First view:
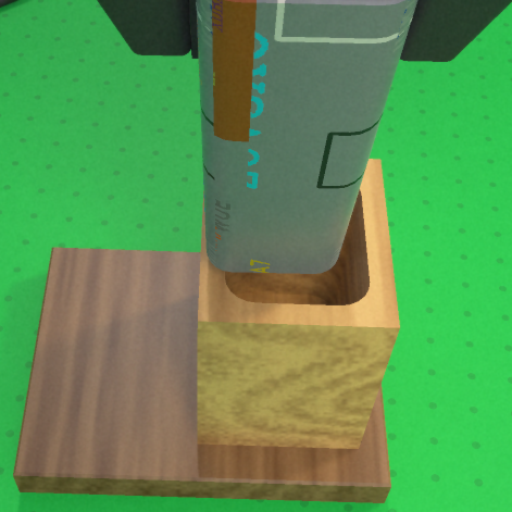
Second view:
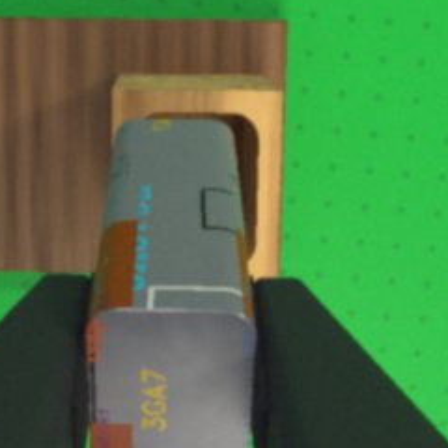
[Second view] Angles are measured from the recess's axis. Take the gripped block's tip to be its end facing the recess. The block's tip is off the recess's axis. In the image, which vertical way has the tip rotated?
Up

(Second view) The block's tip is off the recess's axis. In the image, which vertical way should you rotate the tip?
Down

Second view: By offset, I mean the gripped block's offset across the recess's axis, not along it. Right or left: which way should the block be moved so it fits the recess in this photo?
right

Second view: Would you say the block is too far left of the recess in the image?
Yes

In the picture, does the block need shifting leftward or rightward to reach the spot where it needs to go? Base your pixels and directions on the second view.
It needs shifting rightward.

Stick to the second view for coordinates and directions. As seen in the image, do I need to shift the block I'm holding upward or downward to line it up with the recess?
downward

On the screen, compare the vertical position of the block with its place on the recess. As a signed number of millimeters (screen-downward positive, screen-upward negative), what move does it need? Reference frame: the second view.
+2 mm

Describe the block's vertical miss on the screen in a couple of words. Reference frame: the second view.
Too far up
